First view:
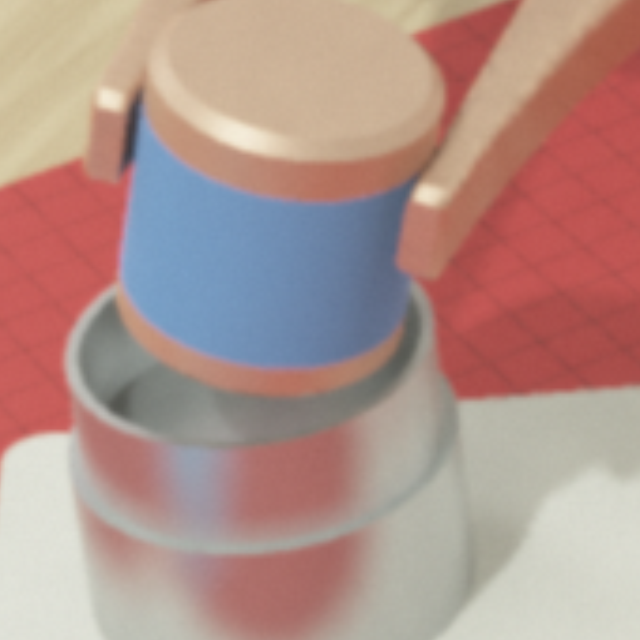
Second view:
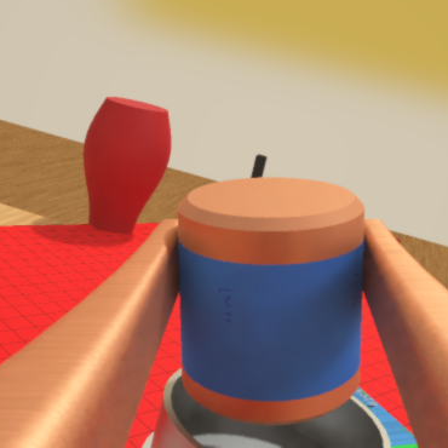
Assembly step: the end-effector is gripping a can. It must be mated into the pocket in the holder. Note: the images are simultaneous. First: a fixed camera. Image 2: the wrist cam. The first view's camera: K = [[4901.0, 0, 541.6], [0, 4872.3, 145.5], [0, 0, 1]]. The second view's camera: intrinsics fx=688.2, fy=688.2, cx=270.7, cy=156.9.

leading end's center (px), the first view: [258, 317]
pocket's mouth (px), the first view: [249, 339]
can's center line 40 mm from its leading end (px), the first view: [298, 72]
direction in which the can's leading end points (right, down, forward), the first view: [-0.16, 0.81, 0.56]
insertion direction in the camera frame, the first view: [0.08, 0.84, 0.54]
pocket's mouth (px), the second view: [277, 413]
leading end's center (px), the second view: [271, 380]
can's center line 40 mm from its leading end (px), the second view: [271, 202]
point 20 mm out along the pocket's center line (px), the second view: [300, 327]
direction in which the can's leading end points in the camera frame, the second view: [0.00, 0.98, 0.18]
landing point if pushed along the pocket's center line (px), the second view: [264, 404]
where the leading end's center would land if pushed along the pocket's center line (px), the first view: [263, 352]
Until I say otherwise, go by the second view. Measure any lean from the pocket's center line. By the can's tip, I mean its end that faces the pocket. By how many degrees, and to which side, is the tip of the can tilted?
13° to the right
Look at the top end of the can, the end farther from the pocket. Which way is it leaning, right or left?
Left
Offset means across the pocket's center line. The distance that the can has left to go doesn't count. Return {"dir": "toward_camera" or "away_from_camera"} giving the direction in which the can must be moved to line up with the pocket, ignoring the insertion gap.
{"dir": "toward_camera"}
